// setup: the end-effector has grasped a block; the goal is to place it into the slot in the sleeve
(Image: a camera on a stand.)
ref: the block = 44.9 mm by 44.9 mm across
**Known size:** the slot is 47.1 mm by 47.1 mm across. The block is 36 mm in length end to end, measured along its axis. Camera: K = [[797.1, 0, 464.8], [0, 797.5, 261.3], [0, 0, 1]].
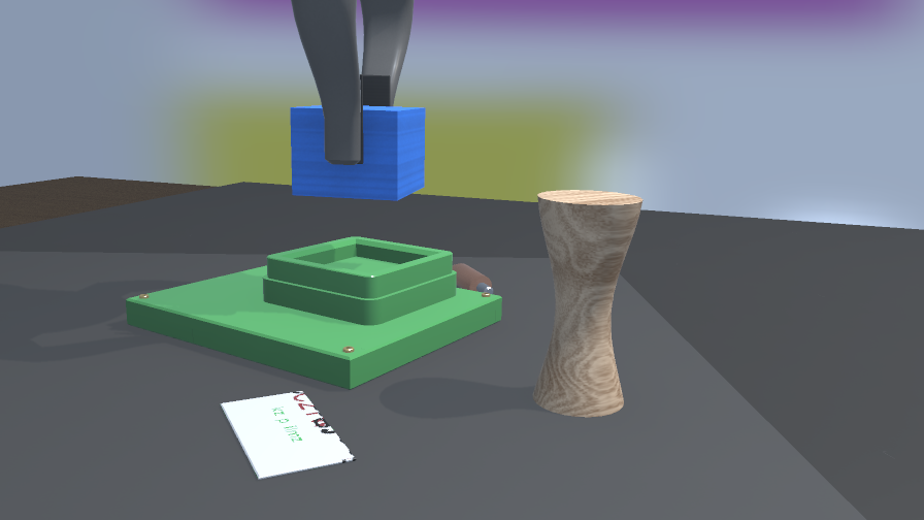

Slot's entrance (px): (361, 254)
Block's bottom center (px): (361, 190)
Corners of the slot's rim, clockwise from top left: (285, 255), (355, 239), (435, 252), (368, 271)
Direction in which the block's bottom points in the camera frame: [-0.02, 0.97, 0.22]

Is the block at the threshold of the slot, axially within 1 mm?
No
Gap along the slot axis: 29 mm
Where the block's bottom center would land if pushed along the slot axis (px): (361, 256)
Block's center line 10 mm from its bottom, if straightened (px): (361, 167)

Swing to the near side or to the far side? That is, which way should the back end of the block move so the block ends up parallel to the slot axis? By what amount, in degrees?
0°

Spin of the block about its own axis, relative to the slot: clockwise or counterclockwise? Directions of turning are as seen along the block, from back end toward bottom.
Counterclockwise

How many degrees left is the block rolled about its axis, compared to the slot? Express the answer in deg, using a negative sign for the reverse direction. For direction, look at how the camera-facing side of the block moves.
-22

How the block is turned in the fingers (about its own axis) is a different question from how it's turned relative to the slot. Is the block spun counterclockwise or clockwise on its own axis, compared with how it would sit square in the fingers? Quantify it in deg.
3° clockwise

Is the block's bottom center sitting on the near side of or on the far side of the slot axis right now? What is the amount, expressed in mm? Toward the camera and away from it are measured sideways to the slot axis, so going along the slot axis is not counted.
4 mm to the near side

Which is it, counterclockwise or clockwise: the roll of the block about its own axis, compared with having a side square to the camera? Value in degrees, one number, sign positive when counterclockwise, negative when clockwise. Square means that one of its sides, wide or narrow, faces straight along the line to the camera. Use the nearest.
-18
